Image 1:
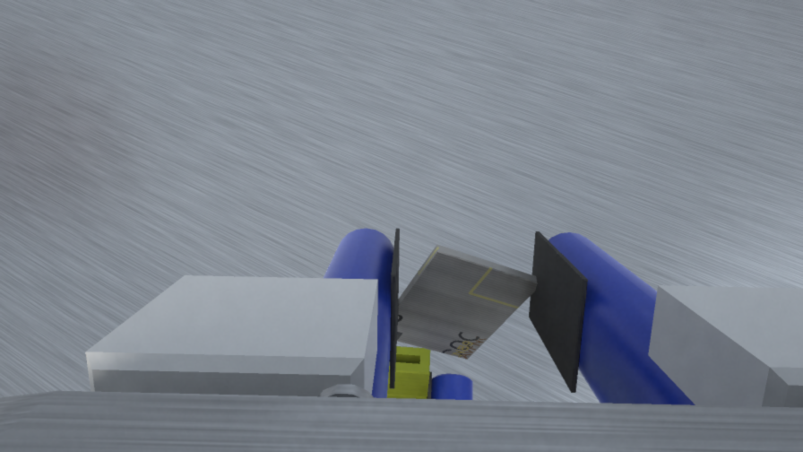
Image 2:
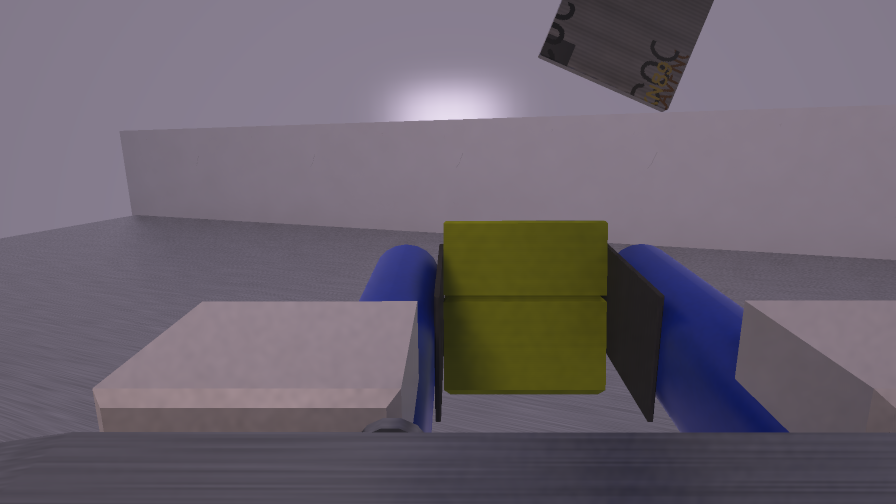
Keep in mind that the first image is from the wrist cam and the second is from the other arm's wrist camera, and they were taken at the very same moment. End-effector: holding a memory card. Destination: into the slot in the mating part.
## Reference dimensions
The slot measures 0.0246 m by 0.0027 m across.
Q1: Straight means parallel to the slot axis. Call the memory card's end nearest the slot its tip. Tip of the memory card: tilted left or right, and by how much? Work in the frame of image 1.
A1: Left by 22.9°
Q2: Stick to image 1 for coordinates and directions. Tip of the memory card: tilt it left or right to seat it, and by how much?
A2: Right by 22.9°
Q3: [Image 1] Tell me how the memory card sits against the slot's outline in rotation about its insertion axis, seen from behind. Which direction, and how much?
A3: Counterclockwise, 3.0 degrees
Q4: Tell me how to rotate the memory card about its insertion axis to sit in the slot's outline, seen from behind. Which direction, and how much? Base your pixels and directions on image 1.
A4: Clockwise, 3.0 degrees
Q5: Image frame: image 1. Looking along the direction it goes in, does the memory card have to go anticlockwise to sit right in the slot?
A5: No
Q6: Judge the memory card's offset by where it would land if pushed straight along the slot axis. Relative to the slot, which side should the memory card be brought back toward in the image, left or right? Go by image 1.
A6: Left
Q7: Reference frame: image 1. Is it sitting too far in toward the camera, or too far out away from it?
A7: Too far in toward the camera
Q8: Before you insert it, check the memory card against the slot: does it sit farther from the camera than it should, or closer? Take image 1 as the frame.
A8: Closer
